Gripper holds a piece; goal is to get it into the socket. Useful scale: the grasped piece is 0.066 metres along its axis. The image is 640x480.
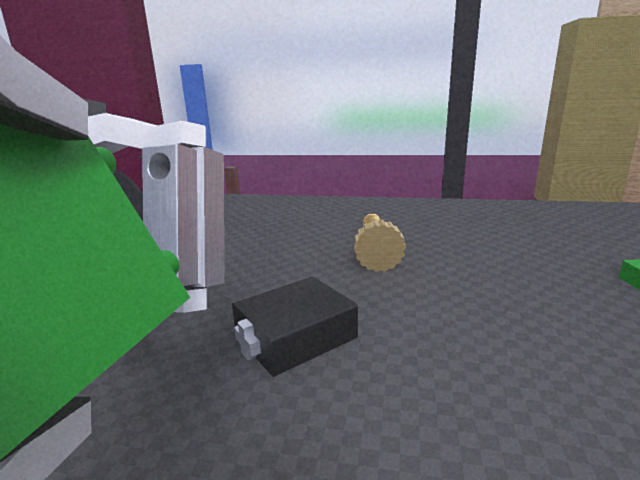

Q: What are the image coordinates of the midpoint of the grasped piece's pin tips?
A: (136, 213)

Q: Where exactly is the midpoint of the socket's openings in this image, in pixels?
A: (159, 215)

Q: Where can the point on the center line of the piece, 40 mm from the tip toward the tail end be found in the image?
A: (7, 262)

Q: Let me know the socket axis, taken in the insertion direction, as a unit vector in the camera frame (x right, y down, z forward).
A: [0.32, -0.01, 0.95]

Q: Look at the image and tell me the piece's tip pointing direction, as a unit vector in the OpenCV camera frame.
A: [0.20, -0.30, 0.93]

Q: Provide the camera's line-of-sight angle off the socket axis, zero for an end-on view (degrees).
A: 40°

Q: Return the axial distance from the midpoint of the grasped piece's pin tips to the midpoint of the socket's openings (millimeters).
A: 17.8 mm

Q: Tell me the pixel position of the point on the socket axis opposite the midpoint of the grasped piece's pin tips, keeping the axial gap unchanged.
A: (116, 212)

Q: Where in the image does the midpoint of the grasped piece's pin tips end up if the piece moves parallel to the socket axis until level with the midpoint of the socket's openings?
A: (177, 216)

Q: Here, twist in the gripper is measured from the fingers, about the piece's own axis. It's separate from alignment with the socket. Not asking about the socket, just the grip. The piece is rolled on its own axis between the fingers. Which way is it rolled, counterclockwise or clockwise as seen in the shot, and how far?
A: Counterclockwise, 25°

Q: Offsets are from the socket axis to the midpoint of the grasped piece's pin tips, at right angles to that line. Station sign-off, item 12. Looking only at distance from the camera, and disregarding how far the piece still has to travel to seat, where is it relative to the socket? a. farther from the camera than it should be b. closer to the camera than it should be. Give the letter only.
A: b

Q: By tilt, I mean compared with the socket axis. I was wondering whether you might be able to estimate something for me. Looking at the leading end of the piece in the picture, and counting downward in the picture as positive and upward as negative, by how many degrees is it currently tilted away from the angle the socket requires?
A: -16°

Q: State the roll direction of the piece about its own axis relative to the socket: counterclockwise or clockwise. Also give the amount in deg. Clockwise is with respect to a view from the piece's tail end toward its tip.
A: Counterclockwise, 24°

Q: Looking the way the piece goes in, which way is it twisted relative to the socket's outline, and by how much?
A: Counterclockwise, 24°

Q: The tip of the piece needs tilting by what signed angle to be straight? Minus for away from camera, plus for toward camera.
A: +8°

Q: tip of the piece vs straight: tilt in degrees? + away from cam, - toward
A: +8°
